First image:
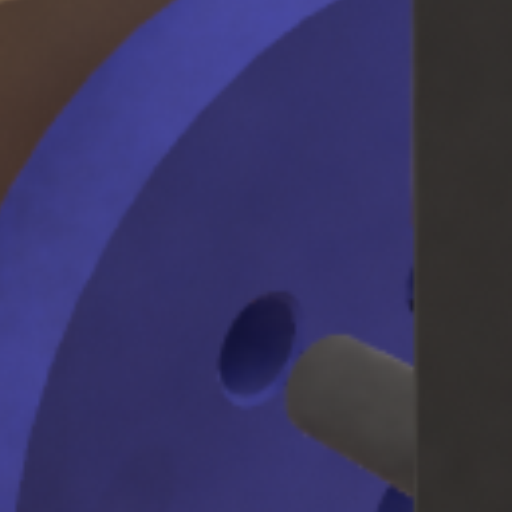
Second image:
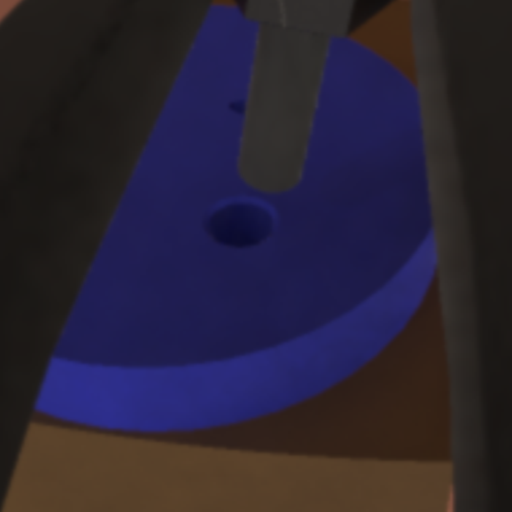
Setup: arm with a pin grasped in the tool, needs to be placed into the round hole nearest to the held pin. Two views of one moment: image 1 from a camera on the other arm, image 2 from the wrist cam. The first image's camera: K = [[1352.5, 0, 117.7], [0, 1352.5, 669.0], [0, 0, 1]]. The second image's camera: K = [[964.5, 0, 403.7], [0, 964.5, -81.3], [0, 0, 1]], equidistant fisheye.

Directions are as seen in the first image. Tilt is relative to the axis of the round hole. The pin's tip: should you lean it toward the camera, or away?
toward
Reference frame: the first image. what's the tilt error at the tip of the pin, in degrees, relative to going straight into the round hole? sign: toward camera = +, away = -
-10°
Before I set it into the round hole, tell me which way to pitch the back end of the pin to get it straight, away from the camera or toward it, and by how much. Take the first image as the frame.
Away from the camera by 10°
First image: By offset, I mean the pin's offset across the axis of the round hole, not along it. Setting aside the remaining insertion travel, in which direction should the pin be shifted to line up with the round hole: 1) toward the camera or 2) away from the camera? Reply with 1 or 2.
2
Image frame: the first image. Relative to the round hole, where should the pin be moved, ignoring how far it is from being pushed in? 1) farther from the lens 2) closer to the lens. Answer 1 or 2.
1
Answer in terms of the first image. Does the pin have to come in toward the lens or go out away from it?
out
